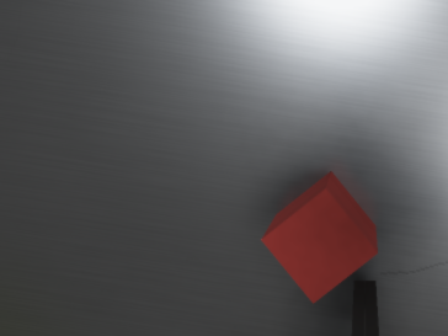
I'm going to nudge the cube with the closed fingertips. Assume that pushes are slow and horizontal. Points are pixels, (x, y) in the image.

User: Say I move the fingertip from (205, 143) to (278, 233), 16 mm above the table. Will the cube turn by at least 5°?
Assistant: Yes.
